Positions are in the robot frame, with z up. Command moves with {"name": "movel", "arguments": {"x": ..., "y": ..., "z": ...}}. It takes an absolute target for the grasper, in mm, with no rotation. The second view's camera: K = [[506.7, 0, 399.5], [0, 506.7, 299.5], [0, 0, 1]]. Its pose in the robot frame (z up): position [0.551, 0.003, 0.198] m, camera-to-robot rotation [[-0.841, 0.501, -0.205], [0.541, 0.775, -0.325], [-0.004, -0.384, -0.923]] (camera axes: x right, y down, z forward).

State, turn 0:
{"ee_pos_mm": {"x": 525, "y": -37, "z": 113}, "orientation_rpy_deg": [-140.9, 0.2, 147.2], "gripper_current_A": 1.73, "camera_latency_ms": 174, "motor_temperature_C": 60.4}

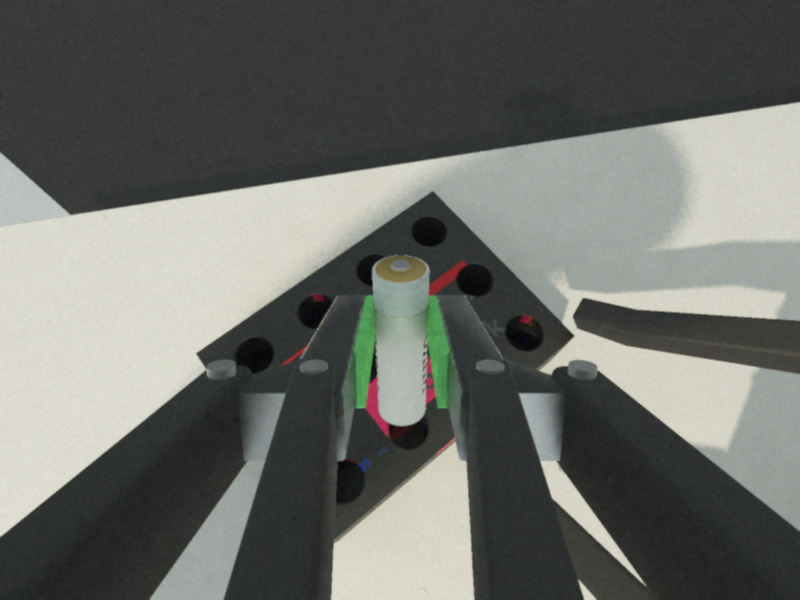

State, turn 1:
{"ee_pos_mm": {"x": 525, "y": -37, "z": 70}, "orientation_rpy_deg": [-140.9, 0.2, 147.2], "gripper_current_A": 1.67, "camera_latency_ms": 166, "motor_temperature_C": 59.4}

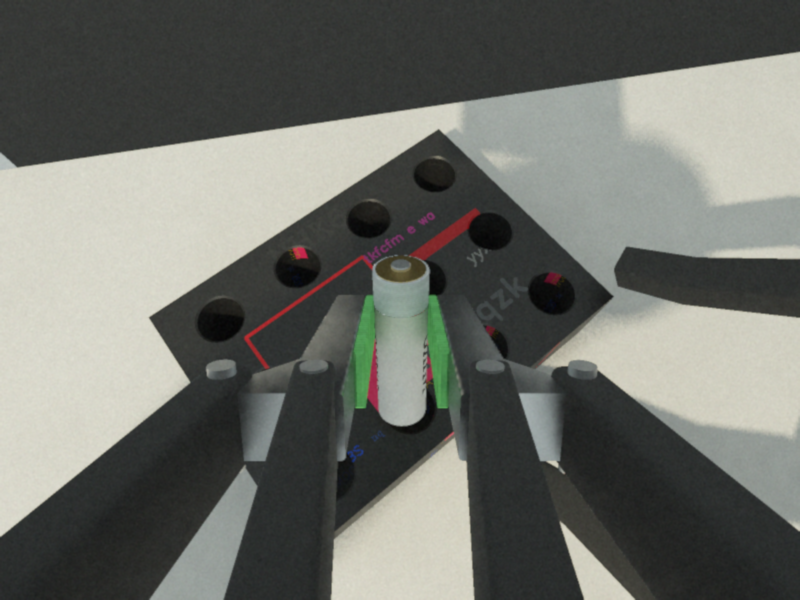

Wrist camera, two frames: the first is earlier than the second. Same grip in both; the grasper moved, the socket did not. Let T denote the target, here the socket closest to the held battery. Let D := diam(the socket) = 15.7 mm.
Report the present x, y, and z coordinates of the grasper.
{"x": 525, "y": -37, "z": 70}
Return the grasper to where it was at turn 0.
{"name": "movel", "arguments": {"x": 525, "y": -37, "z": 113}}
